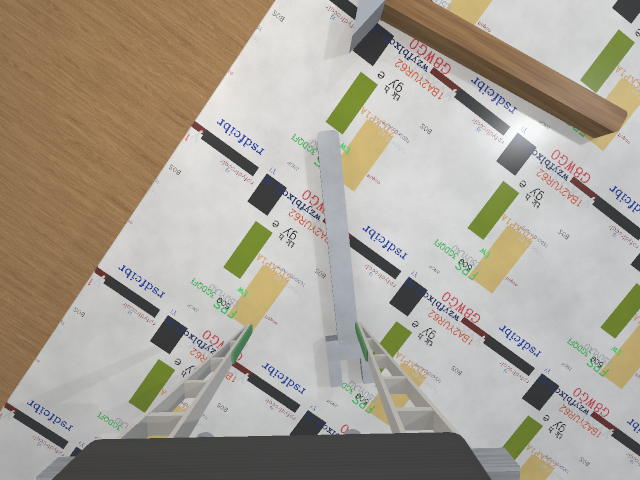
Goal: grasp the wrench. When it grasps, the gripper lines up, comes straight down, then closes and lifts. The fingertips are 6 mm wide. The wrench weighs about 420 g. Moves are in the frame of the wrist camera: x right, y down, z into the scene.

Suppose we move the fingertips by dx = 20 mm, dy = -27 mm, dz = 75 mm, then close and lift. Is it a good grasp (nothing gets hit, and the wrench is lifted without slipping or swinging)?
Yes
